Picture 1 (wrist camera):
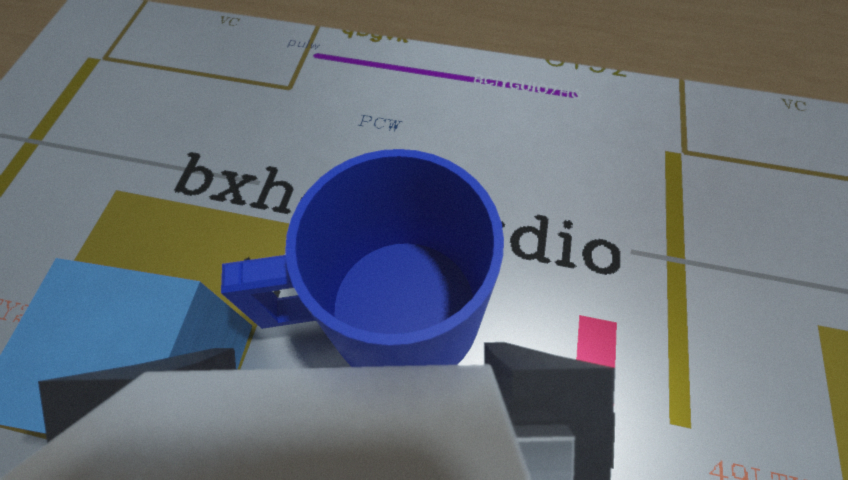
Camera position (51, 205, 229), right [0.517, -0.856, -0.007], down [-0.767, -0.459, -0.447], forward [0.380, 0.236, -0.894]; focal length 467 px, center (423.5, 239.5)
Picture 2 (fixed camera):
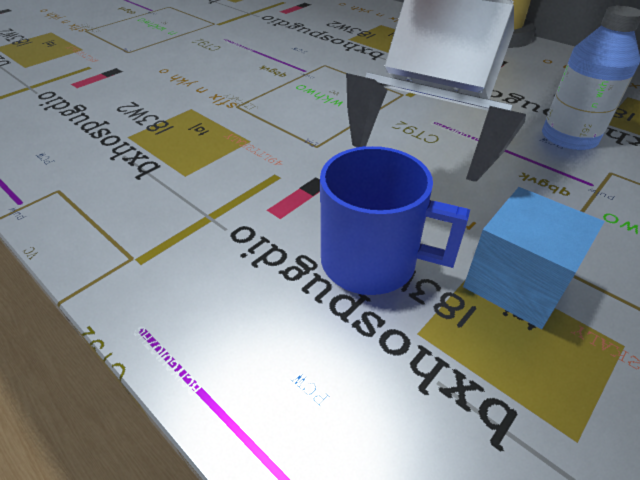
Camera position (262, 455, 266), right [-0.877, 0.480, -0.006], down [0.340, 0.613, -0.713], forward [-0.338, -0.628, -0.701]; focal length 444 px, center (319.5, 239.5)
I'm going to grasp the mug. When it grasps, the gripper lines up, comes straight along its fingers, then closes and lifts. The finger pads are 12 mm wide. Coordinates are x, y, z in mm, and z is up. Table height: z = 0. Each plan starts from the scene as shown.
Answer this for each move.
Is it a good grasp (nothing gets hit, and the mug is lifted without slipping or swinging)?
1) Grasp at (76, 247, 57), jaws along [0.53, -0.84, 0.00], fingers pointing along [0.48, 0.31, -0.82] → No
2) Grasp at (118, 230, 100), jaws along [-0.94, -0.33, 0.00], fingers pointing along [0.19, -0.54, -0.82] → No
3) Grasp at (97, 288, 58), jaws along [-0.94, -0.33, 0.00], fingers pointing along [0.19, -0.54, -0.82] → Yes
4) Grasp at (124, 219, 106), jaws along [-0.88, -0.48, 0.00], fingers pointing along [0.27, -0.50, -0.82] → No
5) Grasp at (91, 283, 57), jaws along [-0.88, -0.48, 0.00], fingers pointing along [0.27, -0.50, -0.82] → Yes
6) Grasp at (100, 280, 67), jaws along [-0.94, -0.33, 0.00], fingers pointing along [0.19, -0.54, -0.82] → Yes
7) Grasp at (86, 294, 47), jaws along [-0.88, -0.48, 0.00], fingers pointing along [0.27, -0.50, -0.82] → Yes
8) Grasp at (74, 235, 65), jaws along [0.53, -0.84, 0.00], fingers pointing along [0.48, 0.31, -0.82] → No
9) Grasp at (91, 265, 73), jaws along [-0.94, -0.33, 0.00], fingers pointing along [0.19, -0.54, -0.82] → No
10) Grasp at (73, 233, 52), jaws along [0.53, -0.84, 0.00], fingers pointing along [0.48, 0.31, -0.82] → No
